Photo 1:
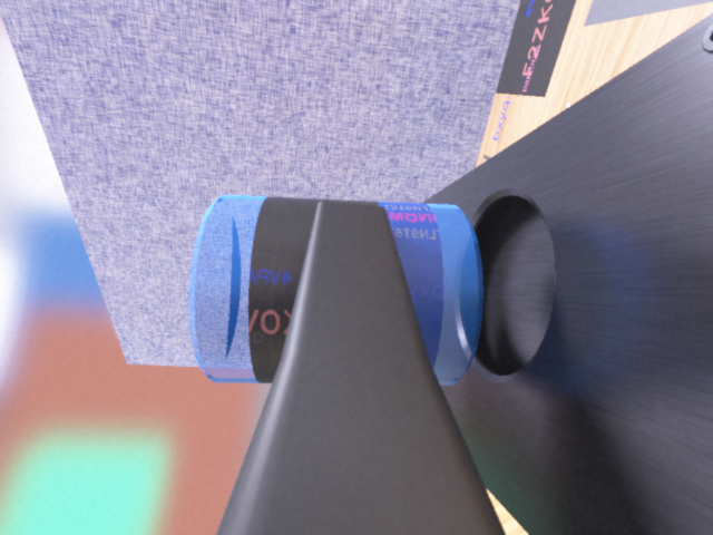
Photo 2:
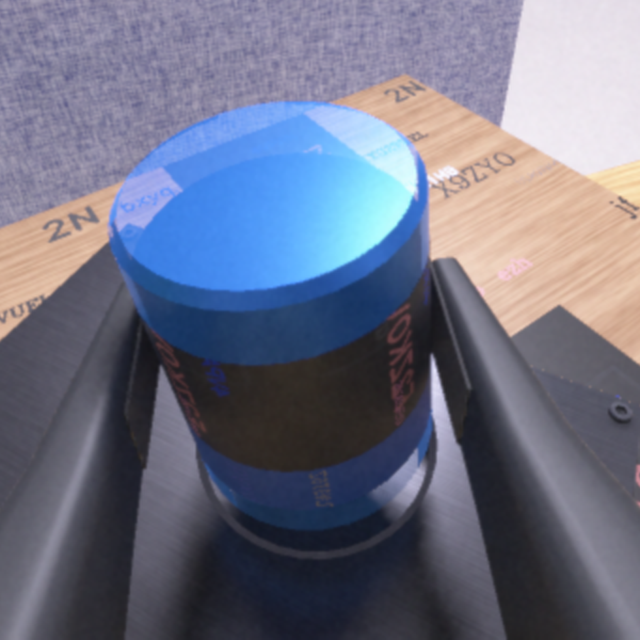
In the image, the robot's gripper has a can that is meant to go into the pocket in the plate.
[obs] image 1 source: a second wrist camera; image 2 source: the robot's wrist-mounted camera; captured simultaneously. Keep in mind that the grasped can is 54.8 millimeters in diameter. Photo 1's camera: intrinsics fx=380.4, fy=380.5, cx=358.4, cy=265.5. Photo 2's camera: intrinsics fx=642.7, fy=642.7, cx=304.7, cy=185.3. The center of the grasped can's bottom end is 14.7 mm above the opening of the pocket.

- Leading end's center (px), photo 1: (451, 293)
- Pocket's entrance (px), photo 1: (492, 283)
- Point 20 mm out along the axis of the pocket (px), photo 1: (433, 279)
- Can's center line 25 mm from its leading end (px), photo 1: (371, 291)
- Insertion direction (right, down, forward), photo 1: [0.99, 0.08, 0.15]
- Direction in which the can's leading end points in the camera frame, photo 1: [1.00, 0.03, 0.07]
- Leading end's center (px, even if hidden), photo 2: (314, 414)
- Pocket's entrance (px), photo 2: (315, 430)
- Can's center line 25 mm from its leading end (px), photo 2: (300, 347)
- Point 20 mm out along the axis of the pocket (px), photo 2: (313, 383)
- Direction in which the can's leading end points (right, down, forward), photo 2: [0.13, 0.78, 0.61]
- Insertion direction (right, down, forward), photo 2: [0.03, 0.79, 0.61]
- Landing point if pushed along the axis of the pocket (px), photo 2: (316, 447)
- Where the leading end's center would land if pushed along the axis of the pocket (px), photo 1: (495, 297)
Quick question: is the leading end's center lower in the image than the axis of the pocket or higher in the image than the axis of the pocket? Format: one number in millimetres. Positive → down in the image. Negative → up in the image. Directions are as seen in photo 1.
4.1
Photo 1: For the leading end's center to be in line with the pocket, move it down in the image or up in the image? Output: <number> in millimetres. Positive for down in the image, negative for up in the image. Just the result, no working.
-4.1
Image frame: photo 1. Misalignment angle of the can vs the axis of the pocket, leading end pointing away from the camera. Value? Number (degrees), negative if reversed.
-5
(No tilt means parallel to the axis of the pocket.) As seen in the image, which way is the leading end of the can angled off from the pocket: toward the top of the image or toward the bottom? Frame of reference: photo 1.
top
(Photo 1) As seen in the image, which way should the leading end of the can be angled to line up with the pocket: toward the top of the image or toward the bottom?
bottom
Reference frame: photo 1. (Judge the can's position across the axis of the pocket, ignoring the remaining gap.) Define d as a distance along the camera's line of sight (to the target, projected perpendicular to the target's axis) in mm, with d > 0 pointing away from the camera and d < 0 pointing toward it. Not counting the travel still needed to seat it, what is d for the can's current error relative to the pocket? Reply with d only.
-2.2
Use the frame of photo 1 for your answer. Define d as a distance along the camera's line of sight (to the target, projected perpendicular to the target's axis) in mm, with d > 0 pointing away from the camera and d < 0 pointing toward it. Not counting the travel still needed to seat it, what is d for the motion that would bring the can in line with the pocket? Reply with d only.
2.2
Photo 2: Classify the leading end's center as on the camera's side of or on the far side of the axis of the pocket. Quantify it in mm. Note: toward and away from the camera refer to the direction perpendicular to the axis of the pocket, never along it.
4.7 mm to the camera's side
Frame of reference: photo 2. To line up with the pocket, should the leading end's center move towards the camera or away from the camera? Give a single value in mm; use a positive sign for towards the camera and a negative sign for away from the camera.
-4.7
